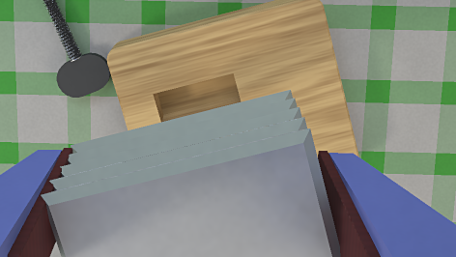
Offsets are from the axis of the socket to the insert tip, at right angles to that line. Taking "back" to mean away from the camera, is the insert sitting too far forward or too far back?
too far back
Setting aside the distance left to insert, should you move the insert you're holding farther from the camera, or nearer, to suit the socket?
Nearer
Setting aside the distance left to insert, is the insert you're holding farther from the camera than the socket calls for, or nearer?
Farther
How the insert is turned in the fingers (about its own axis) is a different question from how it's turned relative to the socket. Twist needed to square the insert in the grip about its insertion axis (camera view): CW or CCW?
CW
